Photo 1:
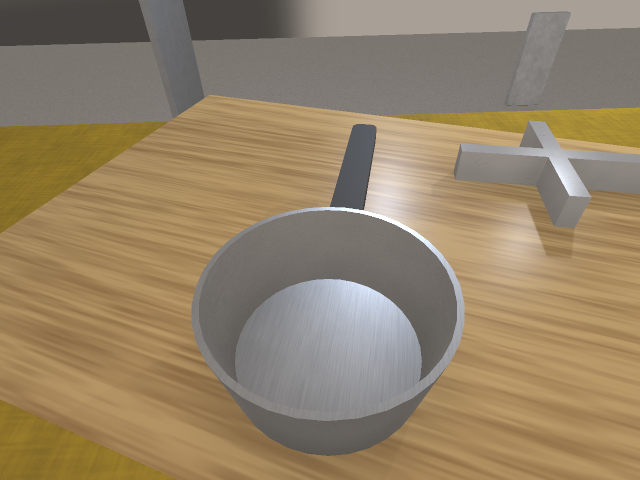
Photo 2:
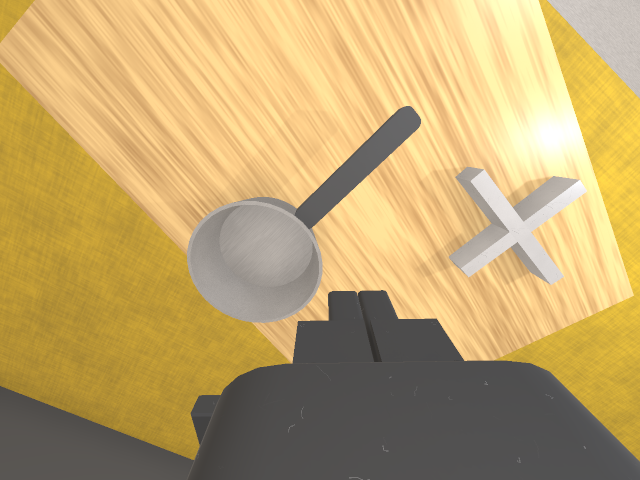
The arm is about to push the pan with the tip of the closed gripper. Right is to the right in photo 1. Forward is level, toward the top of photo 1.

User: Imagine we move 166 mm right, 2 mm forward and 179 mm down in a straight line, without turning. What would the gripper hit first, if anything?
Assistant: Nothing
